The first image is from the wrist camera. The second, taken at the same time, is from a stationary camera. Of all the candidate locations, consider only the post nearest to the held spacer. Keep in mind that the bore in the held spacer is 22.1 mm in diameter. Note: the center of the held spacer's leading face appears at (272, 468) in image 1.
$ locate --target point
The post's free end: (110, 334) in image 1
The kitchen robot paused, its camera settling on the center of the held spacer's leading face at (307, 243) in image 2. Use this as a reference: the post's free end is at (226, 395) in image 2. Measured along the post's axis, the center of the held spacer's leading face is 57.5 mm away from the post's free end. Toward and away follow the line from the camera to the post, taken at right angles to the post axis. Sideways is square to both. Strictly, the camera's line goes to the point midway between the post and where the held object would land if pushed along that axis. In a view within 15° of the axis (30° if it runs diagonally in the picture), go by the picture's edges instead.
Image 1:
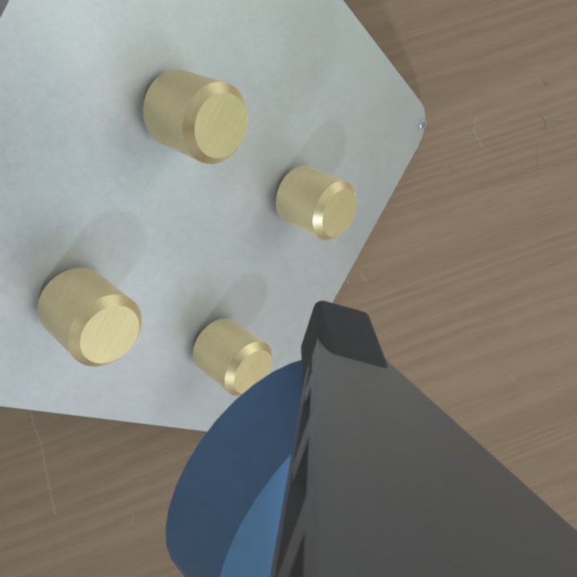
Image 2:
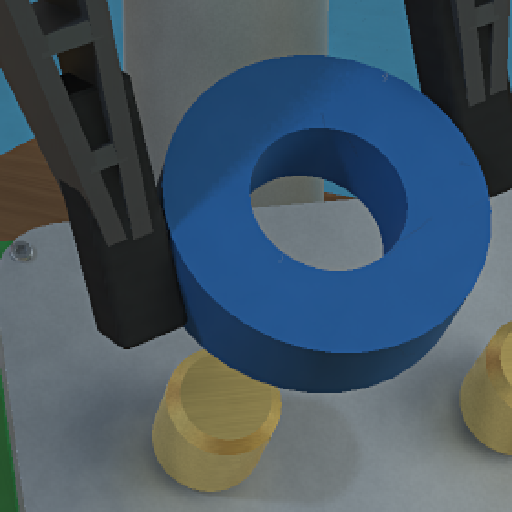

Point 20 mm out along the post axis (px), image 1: (155, 375)
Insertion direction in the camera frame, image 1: [-0.68, -0.40, 0.62]
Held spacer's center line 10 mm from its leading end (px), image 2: (322, 211)
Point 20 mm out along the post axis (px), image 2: (248, 346)
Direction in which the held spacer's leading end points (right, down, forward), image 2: [-0.19, 0.51, 0.84]
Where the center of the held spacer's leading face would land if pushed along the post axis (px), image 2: (236, 399)
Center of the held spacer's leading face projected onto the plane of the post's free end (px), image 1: (116, 329)

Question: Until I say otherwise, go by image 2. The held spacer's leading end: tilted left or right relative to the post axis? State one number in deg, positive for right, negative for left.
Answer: 0

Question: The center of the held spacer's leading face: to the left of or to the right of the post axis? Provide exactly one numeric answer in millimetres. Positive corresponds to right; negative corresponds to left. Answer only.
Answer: 2

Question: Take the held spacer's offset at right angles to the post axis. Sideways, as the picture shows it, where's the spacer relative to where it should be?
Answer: Too far right
